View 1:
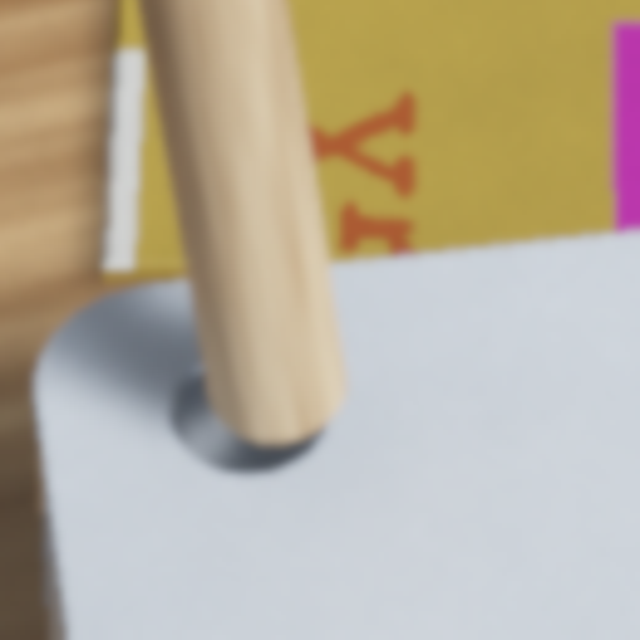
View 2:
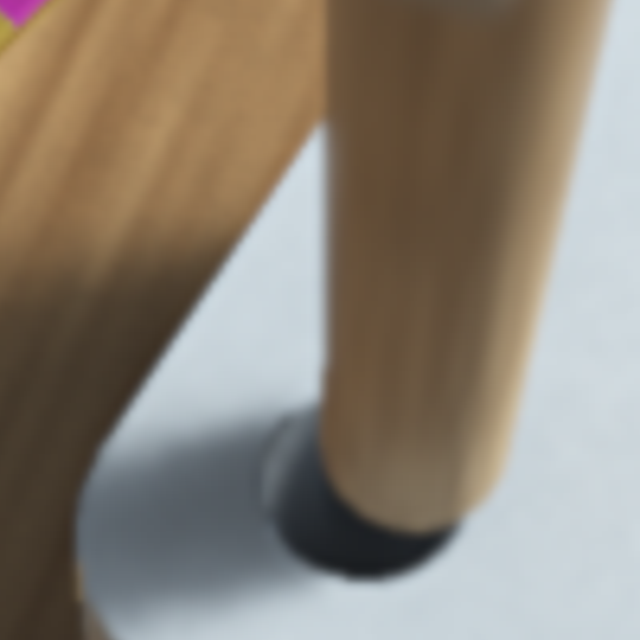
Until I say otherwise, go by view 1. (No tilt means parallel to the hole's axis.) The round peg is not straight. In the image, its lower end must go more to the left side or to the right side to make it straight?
left
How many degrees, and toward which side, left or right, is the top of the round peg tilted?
5 degrees, left
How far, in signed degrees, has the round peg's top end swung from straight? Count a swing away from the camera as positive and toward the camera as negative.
-2°
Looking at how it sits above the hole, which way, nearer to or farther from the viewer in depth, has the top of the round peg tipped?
Toward the viewer
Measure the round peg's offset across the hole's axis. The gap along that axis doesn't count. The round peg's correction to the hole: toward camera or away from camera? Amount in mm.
Away from camera, 1.4 mm.
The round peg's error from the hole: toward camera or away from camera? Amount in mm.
Toward camera, 1.4 mm.
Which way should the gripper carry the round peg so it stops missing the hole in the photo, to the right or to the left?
It should carry it to the left.
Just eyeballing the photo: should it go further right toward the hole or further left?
It should go further left.
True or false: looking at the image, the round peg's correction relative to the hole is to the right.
False
